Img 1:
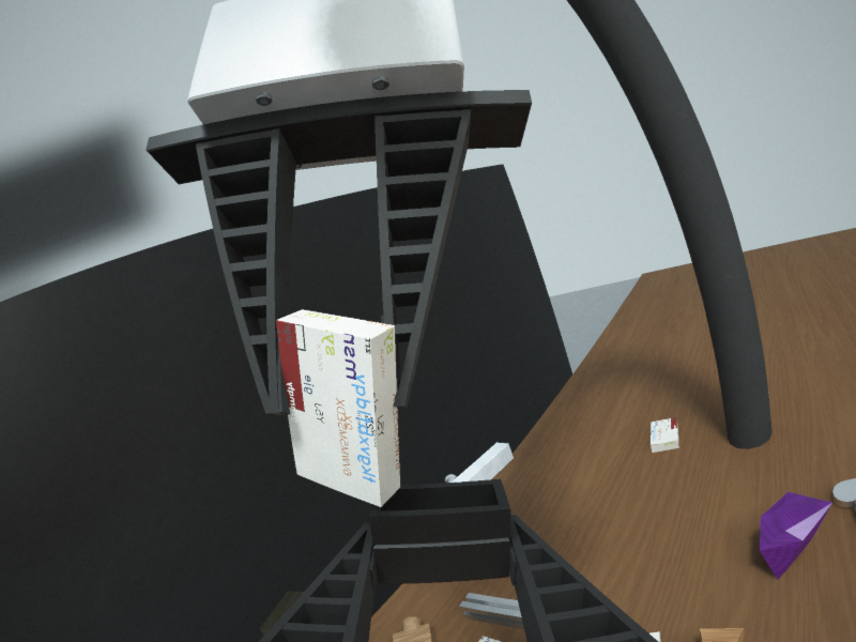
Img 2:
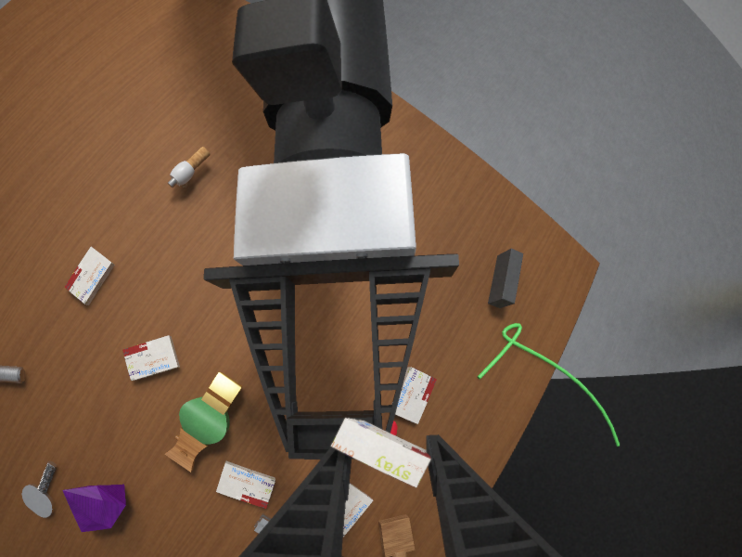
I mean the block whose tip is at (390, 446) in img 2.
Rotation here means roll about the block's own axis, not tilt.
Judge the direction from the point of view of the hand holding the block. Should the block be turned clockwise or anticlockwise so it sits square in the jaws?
anticlockwise
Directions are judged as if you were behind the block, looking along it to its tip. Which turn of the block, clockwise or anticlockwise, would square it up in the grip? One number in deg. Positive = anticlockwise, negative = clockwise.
29
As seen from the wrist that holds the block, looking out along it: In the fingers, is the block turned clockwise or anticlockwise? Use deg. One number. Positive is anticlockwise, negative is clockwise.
-29
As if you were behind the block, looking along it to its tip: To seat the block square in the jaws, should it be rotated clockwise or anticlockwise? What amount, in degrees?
anticlockwise, 29 deg
